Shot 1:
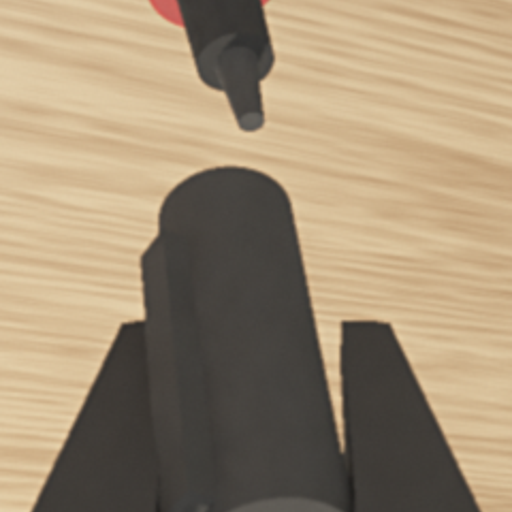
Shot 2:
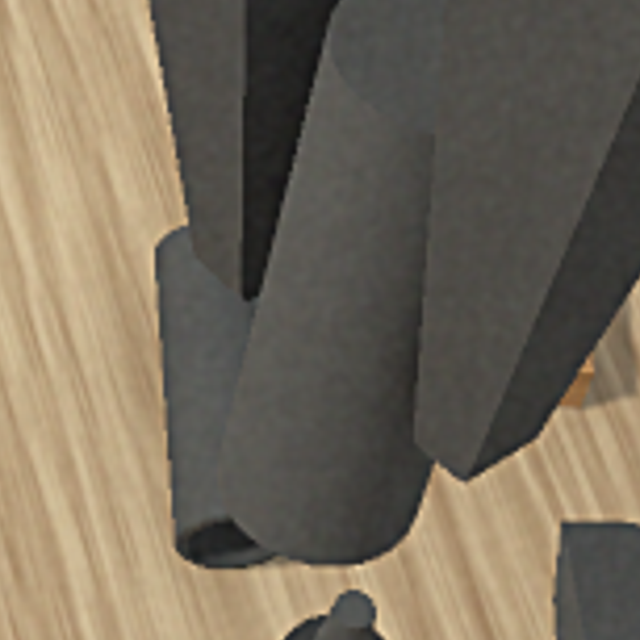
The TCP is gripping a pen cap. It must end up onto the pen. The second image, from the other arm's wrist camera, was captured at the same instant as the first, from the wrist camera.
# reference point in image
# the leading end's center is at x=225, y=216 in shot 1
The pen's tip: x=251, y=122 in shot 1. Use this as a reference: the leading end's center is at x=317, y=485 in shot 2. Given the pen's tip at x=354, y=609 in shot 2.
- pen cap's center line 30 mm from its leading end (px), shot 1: x=263, y=474
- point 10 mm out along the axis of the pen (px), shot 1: x=271, y=198
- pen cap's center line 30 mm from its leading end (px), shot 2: x=416, y=147
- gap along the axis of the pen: 10.5 mm
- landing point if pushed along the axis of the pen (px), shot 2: x=296, y=567
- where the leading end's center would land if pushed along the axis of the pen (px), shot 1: x=206, y=136
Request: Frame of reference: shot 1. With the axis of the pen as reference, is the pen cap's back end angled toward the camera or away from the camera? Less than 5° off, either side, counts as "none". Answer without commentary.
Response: toward
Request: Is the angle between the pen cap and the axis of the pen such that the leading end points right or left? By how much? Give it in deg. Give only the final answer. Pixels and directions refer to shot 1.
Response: right, 3°
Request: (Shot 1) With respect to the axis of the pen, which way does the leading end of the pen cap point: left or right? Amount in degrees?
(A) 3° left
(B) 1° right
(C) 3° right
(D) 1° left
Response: C
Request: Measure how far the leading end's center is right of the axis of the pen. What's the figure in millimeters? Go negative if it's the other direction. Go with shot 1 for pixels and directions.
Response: -4.5
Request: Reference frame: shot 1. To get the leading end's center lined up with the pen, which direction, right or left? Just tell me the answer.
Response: right
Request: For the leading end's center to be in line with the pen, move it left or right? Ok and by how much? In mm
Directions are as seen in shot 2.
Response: right, 4.2 mm
